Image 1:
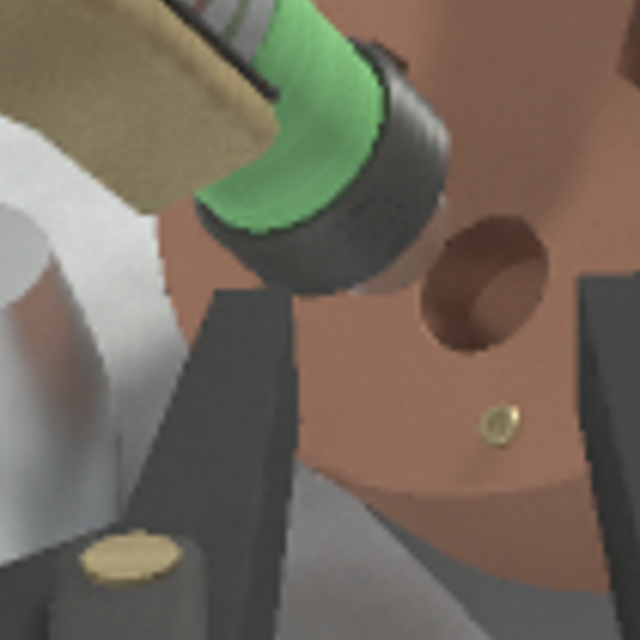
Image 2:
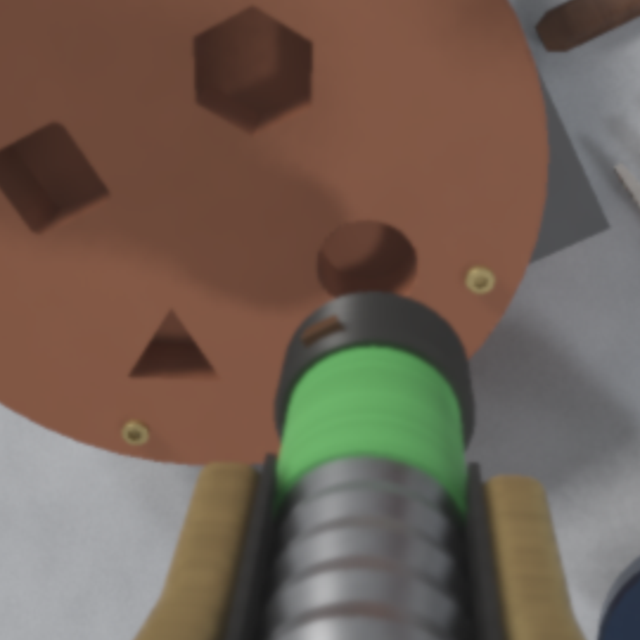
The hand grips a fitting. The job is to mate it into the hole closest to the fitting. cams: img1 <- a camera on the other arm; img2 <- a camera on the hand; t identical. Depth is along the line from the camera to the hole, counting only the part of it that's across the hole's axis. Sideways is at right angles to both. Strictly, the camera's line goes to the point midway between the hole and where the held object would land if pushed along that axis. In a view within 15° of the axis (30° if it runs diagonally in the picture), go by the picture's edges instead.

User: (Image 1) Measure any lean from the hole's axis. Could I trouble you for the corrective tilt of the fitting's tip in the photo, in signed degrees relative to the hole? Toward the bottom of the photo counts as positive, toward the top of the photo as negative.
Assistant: -3°
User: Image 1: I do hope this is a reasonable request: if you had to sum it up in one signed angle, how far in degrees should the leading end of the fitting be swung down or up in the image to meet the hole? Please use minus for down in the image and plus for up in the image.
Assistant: +3°
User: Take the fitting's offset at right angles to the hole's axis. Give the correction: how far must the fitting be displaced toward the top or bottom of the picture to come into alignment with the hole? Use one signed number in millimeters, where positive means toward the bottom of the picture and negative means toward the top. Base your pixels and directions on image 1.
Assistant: -2.8 mm
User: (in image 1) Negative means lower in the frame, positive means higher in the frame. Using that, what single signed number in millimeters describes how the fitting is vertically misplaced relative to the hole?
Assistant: -2.8 mm
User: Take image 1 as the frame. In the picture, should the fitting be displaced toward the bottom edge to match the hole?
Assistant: No
